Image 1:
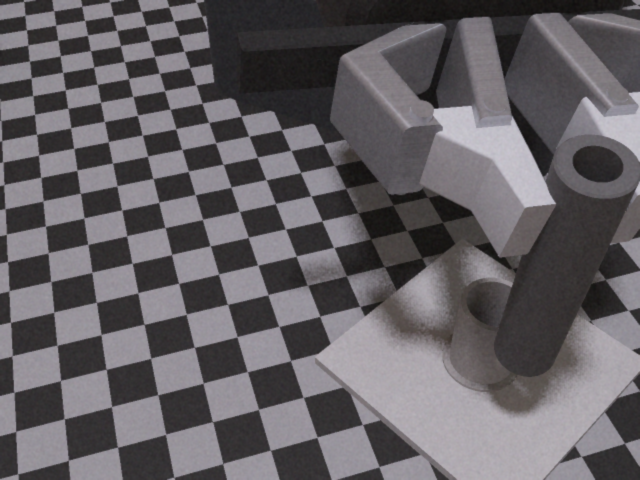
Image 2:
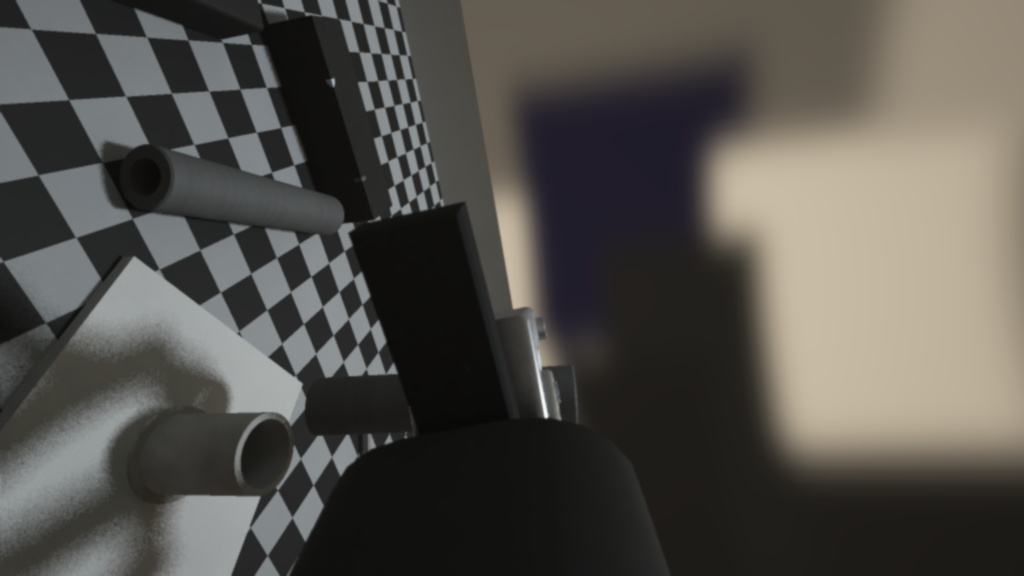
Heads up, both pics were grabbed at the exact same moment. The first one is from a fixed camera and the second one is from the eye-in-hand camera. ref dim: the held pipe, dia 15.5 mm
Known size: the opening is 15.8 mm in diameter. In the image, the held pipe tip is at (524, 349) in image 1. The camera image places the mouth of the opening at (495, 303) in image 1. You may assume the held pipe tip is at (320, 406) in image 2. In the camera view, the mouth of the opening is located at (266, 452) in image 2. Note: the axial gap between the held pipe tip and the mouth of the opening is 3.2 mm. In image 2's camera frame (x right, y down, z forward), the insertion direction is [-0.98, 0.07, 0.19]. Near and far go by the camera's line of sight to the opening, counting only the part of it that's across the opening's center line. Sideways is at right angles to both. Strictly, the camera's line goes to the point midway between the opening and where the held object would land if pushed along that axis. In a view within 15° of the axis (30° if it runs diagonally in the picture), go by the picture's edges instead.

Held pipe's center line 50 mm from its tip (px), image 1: (571, 229)
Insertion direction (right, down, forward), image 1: [0.01, 0.67, 0.74]
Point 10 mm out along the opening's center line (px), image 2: (304, 452)
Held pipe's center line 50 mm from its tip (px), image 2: (501, 398)
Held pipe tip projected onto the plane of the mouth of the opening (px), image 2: (309, 406)
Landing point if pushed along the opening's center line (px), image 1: (522, 356)
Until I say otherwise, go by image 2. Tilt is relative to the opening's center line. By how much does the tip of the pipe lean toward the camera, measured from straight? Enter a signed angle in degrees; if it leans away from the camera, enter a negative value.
7°
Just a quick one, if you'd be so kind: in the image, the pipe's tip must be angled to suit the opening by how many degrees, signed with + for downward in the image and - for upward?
-2°
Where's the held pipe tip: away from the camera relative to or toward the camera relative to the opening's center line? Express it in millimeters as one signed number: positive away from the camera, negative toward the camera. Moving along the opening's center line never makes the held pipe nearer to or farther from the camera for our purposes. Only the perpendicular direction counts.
13.8
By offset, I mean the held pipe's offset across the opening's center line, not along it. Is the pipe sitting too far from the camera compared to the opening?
Yes
